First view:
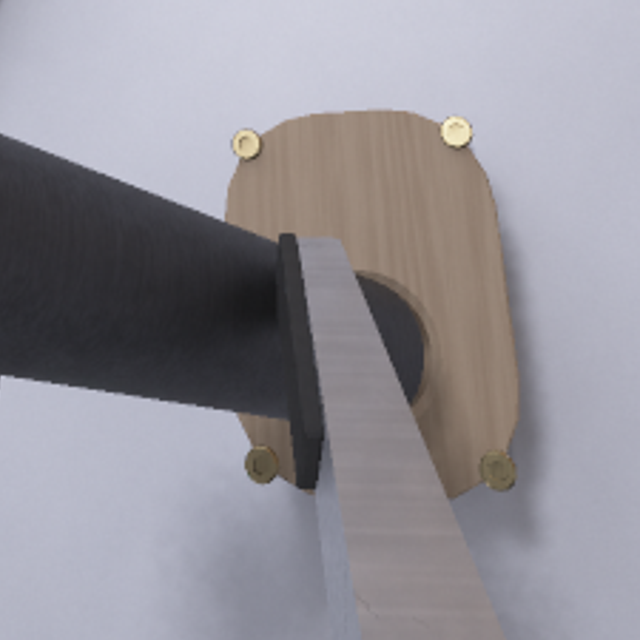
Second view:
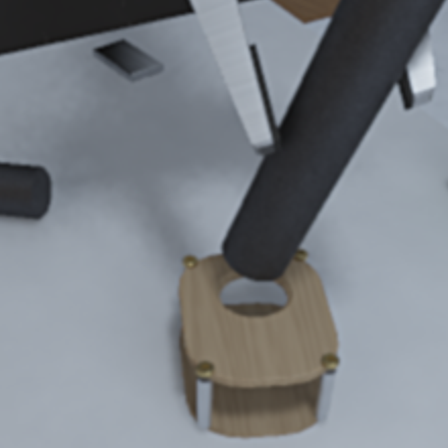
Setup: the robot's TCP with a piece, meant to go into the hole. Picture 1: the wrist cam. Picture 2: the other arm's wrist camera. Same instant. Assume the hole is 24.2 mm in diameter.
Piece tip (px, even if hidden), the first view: [362, 353]
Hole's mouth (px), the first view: [363, 351]
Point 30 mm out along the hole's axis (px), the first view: [340, 356]
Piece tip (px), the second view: [251, 260]
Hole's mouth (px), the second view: [253, 291]
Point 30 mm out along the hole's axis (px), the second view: [258, 221]
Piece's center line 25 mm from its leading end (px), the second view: [280, 206]
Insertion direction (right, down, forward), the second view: [0.02, 0.68, 0.74]
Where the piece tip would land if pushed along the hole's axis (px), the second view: [249, 291]
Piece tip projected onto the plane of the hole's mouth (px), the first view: [371, 351]

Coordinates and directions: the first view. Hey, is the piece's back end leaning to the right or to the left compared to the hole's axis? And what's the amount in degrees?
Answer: 17.8° left

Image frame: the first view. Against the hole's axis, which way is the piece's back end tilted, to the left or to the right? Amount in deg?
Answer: 17.8° left

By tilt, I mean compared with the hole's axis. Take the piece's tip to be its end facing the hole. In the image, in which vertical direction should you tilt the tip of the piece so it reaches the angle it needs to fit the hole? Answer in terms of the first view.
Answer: Up
